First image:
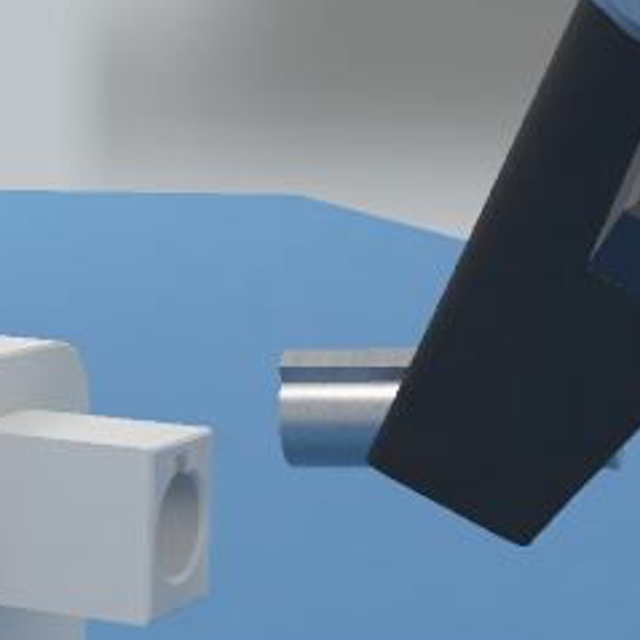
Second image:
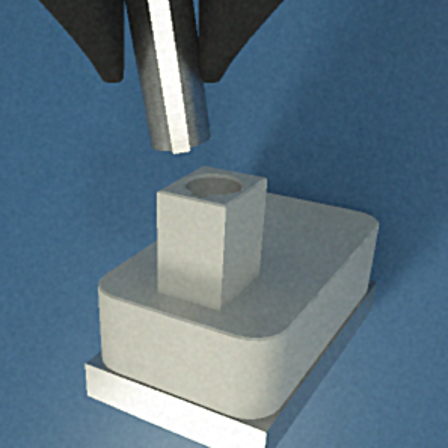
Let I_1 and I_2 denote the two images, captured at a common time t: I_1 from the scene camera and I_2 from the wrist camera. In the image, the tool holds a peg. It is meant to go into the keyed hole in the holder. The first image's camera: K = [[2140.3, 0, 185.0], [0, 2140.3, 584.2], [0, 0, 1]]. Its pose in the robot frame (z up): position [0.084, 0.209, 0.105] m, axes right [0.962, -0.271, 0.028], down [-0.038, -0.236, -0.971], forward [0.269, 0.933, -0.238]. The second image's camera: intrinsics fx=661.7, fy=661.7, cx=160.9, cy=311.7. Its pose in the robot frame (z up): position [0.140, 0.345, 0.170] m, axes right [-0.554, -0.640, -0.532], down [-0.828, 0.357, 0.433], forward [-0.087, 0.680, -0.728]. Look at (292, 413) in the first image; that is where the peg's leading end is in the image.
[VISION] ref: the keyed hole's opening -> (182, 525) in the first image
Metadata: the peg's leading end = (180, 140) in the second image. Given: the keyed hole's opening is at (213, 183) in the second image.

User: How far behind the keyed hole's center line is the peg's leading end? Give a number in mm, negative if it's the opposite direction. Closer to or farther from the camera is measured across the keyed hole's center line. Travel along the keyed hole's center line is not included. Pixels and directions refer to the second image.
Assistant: -11
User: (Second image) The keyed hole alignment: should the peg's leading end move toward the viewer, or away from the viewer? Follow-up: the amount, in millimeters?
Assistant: 11 mm away
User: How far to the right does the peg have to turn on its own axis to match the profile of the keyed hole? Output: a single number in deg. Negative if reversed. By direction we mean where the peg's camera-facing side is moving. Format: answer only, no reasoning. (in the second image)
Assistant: -32
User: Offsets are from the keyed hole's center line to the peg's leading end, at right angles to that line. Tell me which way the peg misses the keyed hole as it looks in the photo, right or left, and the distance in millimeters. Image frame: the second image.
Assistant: Left, 6 millimeters
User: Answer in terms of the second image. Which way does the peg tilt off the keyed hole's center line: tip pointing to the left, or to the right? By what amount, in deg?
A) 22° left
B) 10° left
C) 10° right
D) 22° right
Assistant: C
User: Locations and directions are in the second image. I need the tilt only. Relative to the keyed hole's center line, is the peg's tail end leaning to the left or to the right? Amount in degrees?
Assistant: 10° left
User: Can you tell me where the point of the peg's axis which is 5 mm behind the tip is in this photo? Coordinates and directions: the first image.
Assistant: (341, 413)
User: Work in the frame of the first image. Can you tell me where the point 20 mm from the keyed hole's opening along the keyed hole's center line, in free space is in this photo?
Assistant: (363, 548)
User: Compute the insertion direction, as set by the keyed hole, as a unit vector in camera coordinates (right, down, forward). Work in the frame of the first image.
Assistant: [-0.90, -0.13, 0.41]
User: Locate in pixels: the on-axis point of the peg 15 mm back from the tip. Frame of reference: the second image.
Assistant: (166, 50)
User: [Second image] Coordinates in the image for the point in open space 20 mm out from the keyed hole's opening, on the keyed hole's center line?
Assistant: (218, 78)
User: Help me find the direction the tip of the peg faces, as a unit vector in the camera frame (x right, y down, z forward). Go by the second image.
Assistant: [0.16, 0.86, 0.49]
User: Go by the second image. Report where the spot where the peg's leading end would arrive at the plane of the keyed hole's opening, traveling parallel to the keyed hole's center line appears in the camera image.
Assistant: (179, 203)
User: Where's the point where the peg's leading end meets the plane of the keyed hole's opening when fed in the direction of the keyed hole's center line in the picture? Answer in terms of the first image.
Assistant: (186, 403)
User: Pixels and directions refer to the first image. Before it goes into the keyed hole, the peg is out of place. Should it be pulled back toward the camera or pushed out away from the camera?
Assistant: Pushed out
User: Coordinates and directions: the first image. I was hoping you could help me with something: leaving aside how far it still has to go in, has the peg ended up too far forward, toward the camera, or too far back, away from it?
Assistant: forward
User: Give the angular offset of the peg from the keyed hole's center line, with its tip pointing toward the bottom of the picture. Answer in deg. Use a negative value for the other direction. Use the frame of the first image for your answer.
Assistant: +6
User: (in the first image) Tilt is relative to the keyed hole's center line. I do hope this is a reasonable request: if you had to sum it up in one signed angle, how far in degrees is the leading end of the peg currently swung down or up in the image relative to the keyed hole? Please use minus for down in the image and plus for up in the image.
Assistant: -6°
